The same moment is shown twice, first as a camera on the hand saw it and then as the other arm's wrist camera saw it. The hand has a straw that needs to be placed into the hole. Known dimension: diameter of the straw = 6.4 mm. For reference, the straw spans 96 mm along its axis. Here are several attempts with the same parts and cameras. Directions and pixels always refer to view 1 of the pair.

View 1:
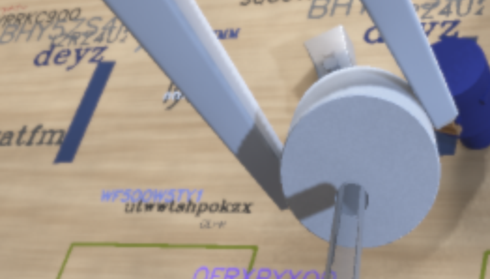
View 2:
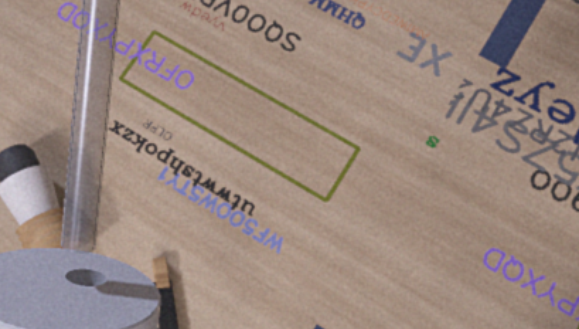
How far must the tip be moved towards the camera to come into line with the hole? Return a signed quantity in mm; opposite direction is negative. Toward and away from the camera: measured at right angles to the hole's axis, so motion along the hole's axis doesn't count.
-3.7

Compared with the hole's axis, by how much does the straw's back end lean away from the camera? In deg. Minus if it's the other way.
0.0
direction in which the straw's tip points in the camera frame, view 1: [0.03, -0.21, 0.98]

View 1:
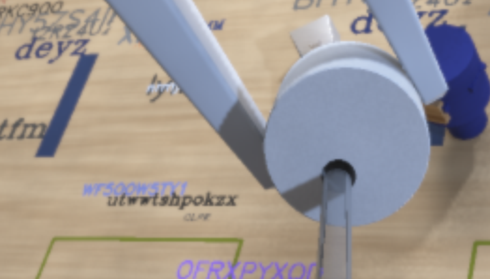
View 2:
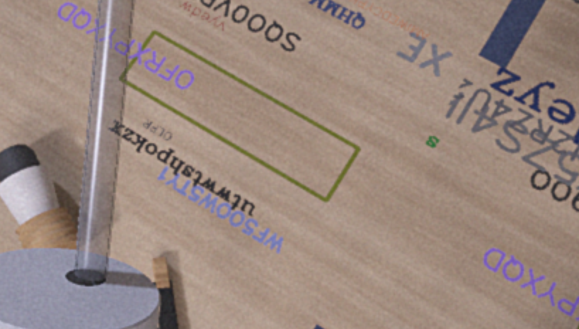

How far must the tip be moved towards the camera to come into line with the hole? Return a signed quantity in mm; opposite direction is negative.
1.4

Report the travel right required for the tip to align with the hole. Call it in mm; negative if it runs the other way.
0.2

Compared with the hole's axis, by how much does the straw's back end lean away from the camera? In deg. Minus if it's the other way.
2.1
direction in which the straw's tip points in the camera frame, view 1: [0.00, -0.25, 0.97]

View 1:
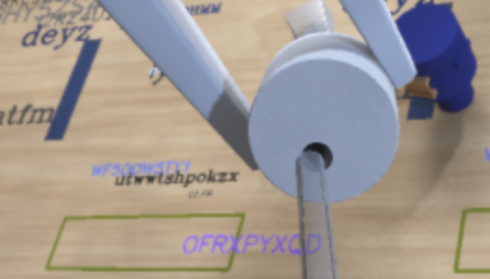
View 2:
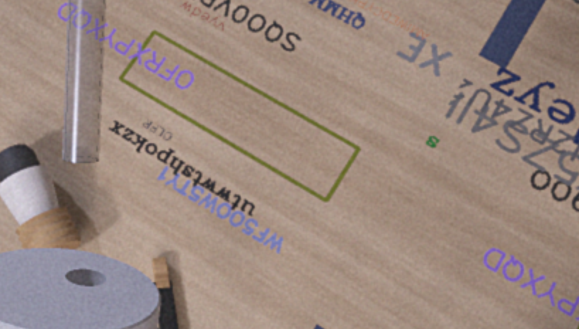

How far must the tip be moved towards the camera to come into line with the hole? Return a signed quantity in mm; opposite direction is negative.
-6.0

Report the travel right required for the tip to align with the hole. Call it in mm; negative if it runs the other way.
1.4

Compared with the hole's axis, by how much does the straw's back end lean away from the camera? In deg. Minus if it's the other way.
2.8
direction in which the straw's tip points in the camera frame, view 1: [-0.07, -0.30, 0.95]

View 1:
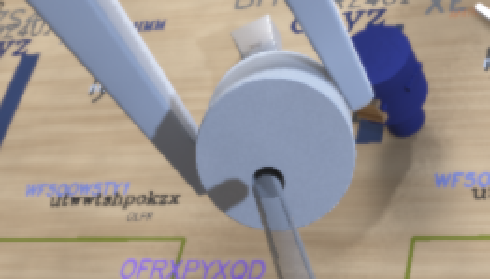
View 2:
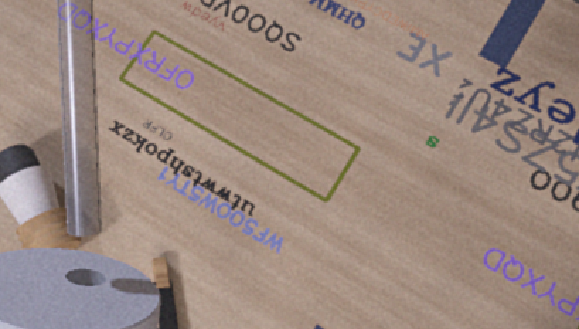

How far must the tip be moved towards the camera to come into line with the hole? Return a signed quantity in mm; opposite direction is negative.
-1.7
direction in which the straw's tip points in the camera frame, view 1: [-0.18, -0.23, 0.96]

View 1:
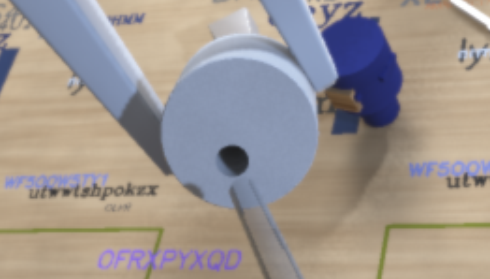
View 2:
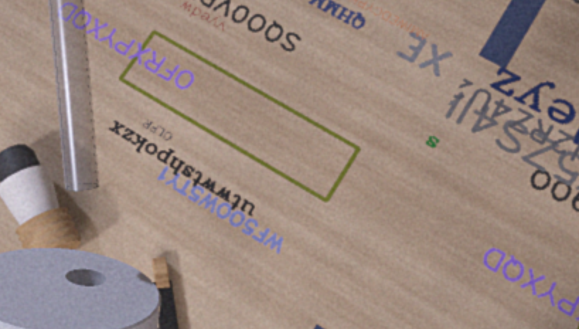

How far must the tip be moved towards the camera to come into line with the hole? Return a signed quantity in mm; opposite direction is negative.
1.3

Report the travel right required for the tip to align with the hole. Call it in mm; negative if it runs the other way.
-3.8
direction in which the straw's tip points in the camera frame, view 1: [-0.24, -0.22, 0.94]

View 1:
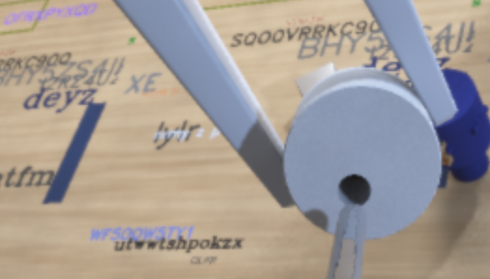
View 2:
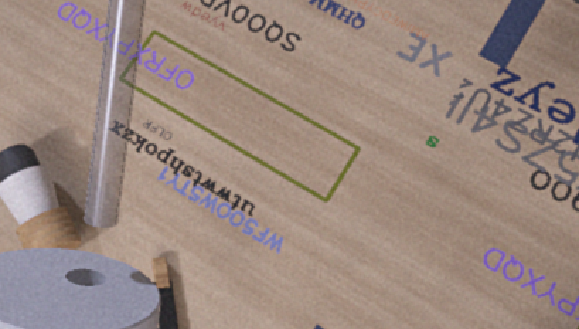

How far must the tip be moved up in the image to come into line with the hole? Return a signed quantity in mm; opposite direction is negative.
3.6

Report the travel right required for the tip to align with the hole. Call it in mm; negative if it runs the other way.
0.3

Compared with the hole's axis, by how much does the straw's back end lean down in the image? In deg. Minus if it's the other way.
-0.2
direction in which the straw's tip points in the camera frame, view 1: [0.04, -0.15, 0.99]
